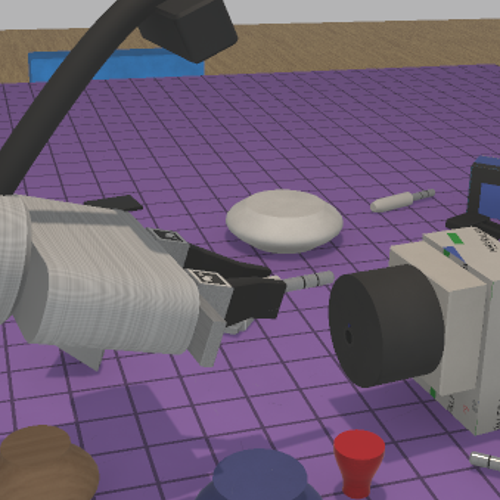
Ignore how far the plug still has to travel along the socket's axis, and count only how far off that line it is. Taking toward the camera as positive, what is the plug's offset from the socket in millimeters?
17.4 mm
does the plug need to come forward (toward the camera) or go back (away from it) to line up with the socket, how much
back, 17.4 mm
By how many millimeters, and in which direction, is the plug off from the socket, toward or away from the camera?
17.4 mm toward the camera
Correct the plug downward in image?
Yes
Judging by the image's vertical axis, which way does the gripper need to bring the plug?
Down
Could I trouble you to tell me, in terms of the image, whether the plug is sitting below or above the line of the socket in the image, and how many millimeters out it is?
Above, 31.0 mm
